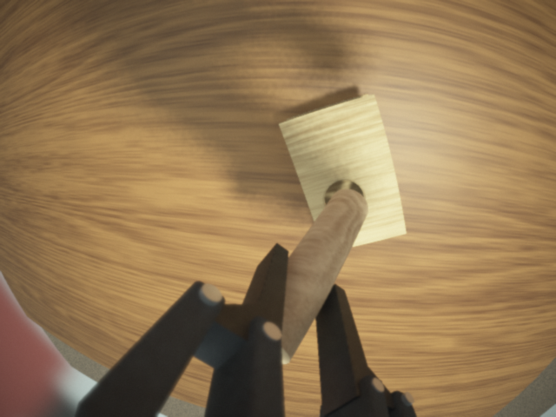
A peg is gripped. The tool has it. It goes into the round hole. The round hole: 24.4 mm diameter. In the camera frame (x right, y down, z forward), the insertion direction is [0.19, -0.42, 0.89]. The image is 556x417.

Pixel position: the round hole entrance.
(344, 199)
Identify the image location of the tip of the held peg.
(349, 206)
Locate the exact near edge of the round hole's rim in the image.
(342, 180)
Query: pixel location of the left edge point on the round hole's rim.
(324, 201)
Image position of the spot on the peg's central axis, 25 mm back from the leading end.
(334, 232)
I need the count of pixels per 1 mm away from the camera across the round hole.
1.5
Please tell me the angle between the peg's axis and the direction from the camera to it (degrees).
37
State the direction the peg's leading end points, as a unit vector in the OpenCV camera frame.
[0.50, -0.53, 0.69]
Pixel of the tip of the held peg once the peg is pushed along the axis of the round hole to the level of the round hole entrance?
(348, 198)
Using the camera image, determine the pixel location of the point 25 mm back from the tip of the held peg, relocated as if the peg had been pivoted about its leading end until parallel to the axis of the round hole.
(351, 228)
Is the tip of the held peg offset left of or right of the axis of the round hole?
right
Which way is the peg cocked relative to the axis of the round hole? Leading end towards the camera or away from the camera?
towards
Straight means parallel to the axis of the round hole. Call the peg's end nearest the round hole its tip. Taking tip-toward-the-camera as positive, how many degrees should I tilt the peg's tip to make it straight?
-7 degrees
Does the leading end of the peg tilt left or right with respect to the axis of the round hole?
right
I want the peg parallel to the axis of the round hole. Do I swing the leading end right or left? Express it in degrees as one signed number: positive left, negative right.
+21
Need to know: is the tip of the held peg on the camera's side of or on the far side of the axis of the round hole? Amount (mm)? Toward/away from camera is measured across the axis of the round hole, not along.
1 mm to the camera's side
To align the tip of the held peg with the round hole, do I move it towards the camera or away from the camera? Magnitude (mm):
1 mm away
